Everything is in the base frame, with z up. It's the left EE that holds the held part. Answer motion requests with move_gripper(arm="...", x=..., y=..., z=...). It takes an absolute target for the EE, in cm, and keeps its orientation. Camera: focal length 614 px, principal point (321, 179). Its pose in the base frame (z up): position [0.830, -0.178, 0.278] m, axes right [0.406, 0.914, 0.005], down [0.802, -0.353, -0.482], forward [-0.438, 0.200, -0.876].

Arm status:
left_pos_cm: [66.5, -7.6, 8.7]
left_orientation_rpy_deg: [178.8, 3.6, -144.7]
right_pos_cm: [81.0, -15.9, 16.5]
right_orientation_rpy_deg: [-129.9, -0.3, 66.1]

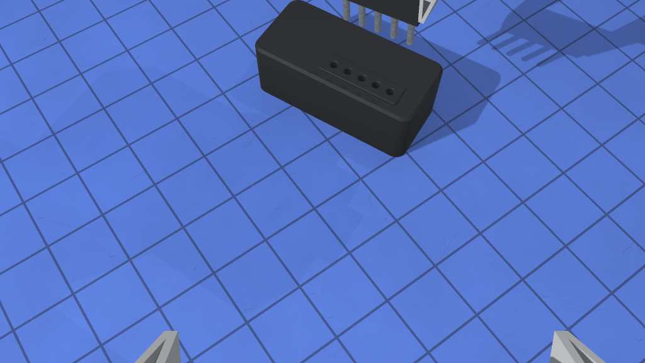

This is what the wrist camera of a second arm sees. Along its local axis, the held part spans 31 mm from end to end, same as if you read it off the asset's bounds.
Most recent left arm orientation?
[178.8, 3.6, -144.7]
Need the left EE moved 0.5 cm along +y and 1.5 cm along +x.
move_gripper(arm="left", x=68.0, y=-7.1, z=8.7)
